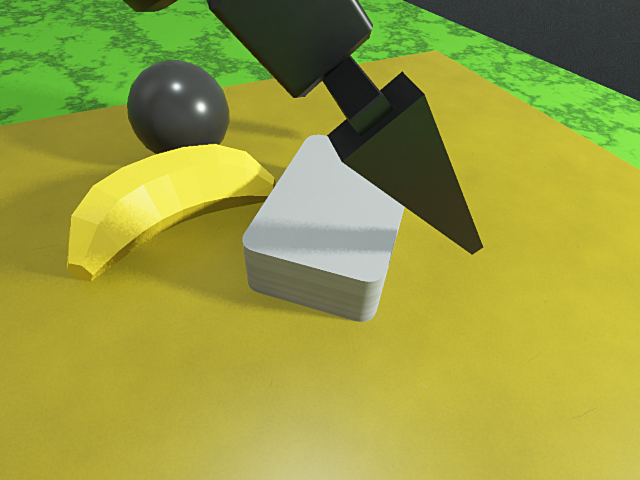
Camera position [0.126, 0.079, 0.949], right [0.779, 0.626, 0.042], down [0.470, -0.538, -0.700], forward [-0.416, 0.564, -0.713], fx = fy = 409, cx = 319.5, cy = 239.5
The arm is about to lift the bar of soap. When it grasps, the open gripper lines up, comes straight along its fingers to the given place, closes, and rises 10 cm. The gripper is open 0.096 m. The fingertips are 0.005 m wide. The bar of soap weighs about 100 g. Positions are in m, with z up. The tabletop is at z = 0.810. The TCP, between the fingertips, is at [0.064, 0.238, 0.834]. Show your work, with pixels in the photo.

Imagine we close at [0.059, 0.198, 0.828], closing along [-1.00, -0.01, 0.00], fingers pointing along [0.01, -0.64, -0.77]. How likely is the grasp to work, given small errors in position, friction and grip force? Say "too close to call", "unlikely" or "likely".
Open fingertips: [277, 172] and [457, 269]
Their height above the table: 0.018 m
Way in: clear.
The fingers overlap it by 0.013 m from their tips.
Width at the pads: 0.059 m
Once gripped, the pads press on it about 15° from head-on.
Weight: about 100 g
Center of mass: [337, 216]
The pads can hold that.
Answer: likely
